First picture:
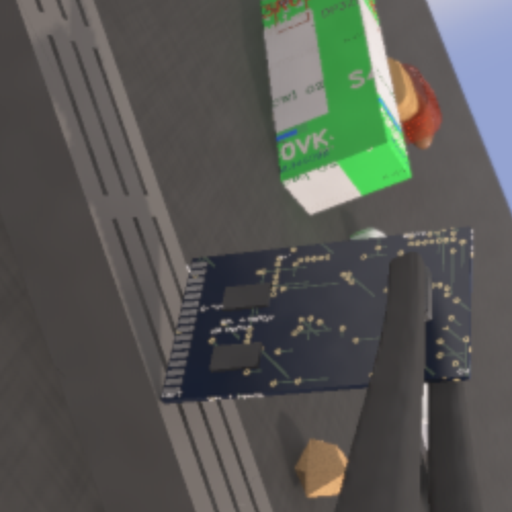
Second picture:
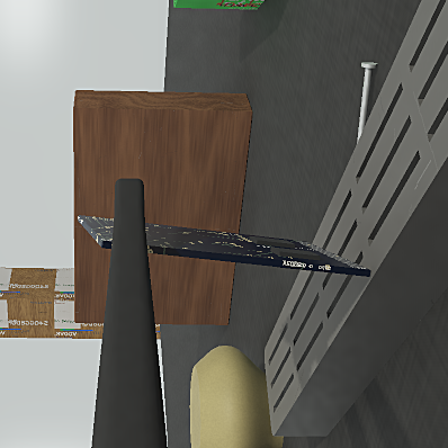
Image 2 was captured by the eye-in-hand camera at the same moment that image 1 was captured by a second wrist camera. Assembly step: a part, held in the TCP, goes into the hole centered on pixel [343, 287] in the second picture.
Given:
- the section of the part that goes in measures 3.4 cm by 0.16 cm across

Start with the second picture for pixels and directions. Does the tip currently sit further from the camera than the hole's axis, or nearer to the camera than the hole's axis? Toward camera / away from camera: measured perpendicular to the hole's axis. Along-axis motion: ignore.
nearer

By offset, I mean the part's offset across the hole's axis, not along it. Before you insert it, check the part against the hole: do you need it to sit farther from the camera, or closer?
Farther

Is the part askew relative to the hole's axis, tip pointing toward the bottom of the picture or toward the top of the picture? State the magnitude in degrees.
down, 5°

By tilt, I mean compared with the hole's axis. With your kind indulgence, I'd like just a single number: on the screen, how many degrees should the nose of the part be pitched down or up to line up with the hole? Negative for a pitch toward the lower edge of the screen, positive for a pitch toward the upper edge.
+5°

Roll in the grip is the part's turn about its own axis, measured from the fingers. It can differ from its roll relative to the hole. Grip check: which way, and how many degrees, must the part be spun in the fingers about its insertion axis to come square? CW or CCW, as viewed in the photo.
CW 22°

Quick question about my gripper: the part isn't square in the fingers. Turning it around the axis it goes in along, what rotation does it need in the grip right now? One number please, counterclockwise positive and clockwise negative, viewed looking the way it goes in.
-22°

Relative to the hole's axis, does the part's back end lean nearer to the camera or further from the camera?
nearer

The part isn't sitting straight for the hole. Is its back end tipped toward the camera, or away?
Toward

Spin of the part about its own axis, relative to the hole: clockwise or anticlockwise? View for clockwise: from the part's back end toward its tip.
clockwise

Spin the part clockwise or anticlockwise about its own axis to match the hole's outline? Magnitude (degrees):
anticlockwise, 40°
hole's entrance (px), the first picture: (142, 298)
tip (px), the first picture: (178, 327)
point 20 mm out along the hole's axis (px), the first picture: (229, 267)
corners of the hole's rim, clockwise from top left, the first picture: (111, 218), (116, 218), (172, 378), (168, 380)
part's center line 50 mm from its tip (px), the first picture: (413, 304)
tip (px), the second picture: (335, 257)
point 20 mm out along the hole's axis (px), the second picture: (263, 285)
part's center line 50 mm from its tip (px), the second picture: (137, 235)
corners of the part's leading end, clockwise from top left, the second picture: (306, 241), (371, 270), (370, 277), (305, 247)
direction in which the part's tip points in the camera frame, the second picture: [0.97, 0.12, 0.22]
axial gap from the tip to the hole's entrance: 0.3 cm
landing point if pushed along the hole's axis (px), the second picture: (349, 258)
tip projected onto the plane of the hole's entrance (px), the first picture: (164, 332)

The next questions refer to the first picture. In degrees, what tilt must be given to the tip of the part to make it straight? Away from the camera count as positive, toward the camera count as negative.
-2°

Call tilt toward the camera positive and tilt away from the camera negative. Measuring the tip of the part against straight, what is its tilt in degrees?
-2°

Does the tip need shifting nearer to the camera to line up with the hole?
yes

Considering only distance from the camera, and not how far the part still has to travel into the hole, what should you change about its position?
Move it closer to the camera
